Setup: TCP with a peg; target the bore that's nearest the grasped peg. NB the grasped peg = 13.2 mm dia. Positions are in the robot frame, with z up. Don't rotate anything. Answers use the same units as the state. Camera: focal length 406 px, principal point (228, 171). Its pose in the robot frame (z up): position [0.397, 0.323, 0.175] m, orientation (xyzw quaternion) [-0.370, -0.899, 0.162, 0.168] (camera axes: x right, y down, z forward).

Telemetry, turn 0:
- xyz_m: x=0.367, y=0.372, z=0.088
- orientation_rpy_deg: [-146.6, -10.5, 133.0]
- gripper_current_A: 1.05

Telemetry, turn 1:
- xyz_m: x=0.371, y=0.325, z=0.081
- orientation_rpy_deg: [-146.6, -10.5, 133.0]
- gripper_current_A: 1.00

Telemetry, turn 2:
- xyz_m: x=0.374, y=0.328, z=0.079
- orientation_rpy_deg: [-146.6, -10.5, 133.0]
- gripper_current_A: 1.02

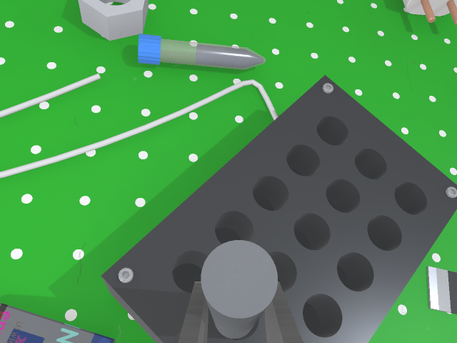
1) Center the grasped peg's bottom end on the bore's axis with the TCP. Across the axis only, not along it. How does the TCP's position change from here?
x=-0.001, y=0.001, z=0.000

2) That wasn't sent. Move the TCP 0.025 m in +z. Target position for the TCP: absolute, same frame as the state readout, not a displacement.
x=0.374, y=0.328, z=0.104

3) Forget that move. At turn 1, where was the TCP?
x=0.371, y=0.325, z=0.081

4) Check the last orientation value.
[-146.6, -10.5, 133.0]
